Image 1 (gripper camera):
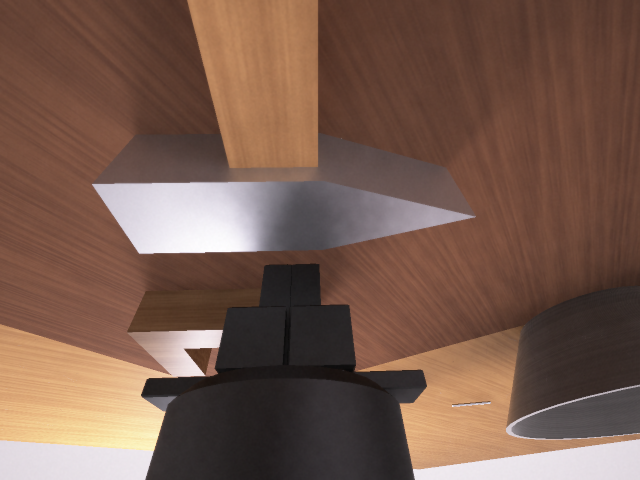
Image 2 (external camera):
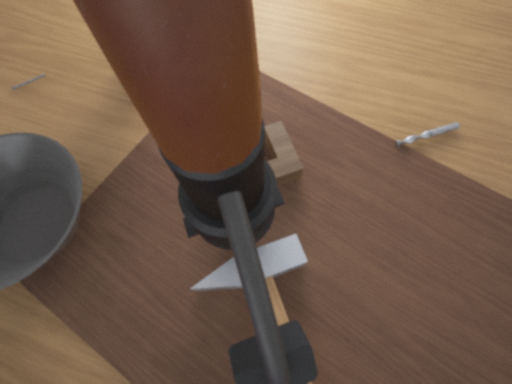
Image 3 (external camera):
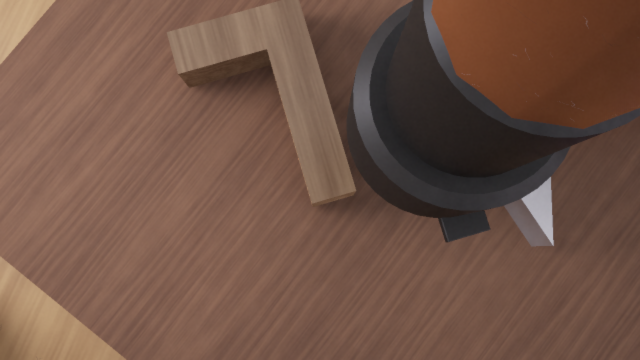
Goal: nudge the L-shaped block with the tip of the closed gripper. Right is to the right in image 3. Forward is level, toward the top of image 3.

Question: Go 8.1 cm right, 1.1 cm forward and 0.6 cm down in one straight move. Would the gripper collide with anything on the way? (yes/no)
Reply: yes
